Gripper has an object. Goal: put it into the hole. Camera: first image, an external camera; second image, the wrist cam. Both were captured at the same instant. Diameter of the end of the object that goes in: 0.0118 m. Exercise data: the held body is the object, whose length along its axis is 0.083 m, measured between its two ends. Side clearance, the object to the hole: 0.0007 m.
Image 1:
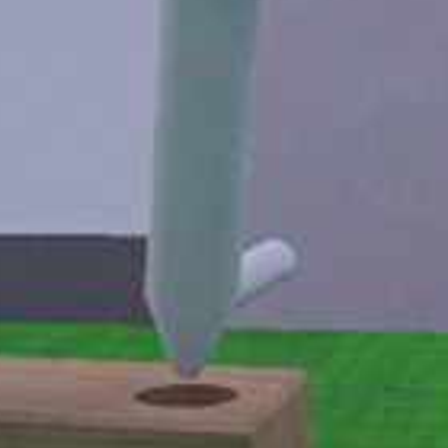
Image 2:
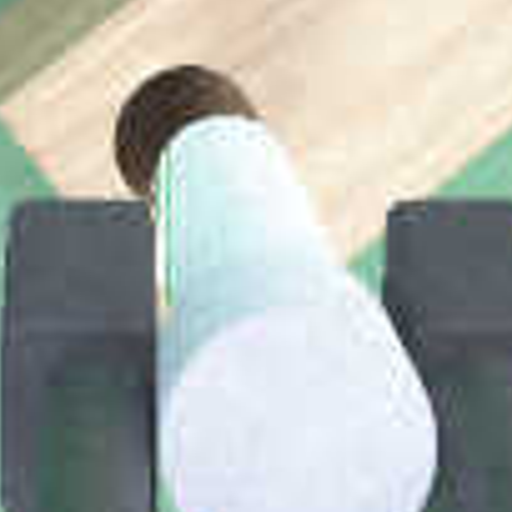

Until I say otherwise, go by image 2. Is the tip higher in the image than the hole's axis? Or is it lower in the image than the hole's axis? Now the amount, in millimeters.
Lower, 2 mm
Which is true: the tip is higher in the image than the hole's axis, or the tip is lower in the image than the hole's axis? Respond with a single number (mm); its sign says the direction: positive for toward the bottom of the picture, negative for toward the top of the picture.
2
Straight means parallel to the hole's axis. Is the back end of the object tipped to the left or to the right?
left
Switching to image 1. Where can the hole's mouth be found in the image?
[186, 395]
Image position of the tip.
[187, 376]
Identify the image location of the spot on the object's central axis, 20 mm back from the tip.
[196, 224]
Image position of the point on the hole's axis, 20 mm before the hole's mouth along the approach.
[182, 237]
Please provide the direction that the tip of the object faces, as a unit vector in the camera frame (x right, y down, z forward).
[-0.05, 0.93, 0.36]
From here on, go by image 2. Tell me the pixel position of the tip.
[218, 165]
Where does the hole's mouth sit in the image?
[187, 140]
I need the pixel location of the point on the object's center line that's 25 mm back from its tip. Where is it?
[234, 221]
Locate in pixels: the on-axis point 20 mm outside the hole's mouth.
[236, 184]
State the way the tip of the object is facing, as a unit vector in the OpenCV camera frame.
[0.00, 0.01, 1.00]
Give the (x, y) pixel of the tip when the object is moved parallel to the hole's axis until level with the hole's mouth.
[214, 161]
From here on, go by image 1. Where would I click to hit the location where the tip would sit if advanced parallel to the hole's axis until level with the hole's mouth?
[187, 390]
